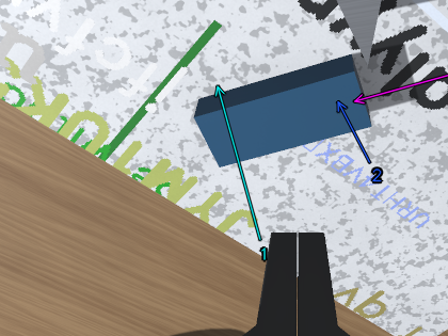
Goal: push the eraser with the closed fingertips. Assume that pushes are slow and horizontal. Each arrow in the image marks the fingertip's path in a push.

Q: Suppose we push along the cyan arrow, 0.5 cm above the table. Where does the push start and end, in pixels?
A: From (260, 239) to (217, 86)

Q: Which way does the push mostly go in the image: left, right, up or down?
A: up

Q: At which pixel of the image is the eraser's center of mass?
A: (283, 112)

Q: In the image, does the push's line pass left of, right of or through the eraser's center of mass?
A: Left of it

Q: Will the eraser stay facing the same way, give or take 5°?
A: No.
